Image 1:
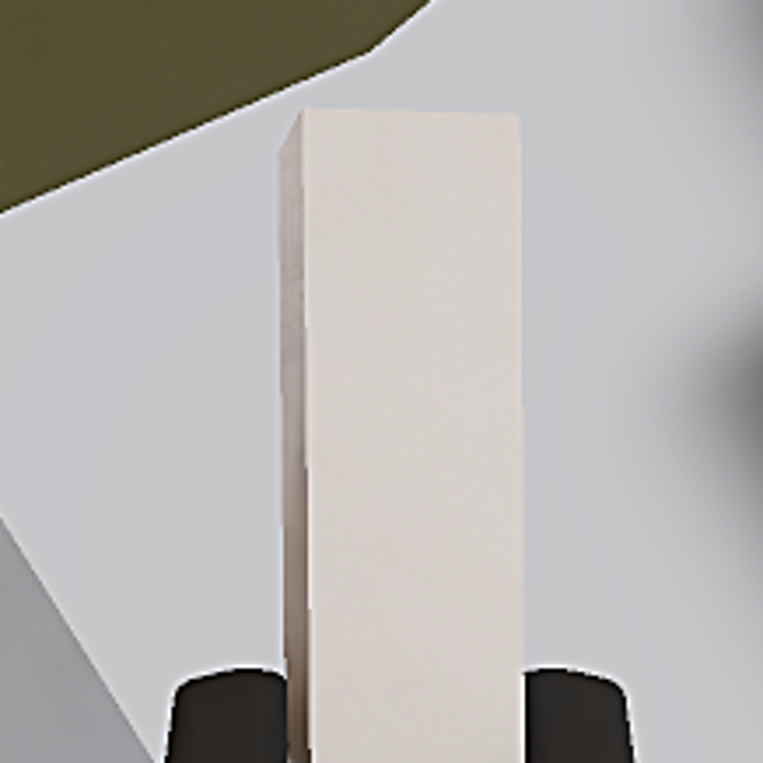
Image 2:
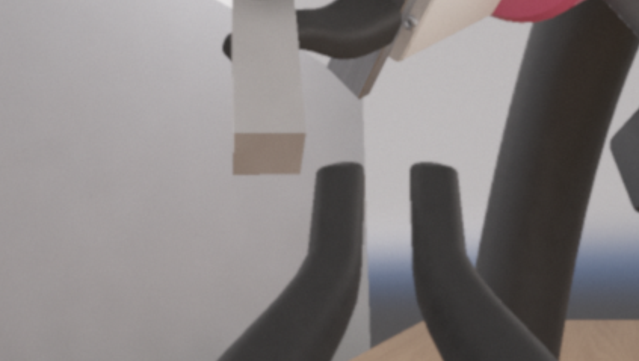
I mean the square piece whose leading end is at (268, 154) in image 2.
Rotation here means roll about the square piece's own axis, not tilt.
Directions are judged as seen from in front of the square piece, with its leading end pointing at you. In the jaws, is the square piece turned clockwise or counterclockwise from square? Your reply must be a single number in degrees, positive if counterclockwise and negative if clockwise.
+11

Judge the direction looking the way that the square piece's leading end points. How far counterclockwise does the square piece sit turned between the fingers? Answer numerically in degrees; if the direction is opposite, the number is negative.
-11

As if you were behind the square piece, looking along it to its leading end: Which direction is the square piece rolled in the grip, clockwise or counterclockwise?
Clockwise
